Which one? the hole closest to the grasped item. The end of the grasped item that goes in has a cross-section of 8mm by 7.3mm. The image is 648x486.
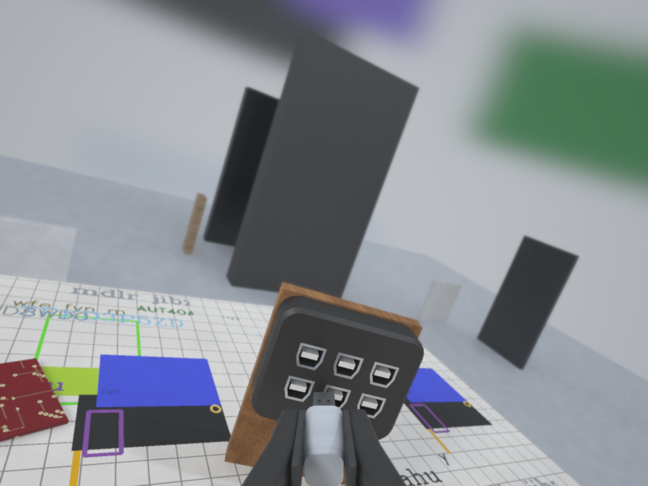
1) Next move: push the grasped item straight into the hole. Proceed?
Not yet. Swing the grasped item's tail end 6 degrees right and 3 degrees away from the camera, pivoting on its tip. Roll it 19 degrees clockwise, as seen from its tail end. Shift the grasped item 4.3 mm right and 2.5 mm away from the camera. Then guide it straight in.

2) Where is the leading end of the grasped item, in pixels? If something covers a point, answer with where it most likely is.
[324, 400]

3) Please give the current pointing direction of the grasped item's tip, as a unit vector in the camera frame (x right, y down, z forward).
[0.00, -0.23, 0.97]

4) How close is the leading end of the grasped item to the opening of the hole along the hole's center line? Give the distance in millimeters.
3.4 mm

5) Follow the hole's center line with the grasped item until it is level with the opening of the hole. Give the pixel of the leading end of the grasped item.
[323, 394]

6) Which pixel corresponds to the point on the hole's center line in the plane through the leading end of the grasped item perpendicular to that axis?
[335, 403]

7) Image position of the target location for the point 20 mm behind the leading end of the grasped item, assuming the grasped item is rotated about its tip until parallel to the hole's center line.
[330, 437]

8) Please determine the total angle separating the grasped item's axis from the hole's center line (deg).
6 degrees
